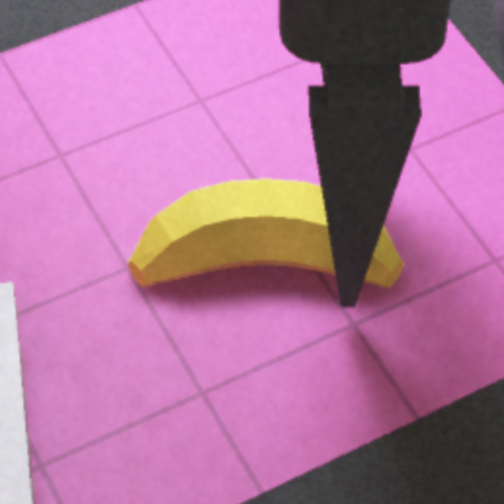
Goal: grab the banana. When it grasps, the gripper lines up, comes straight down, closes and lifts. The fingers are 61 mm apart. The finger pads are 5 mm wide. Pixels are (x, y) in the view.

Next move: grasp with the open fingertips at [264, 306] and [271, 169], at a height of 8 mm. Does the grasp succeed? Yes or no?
Yes
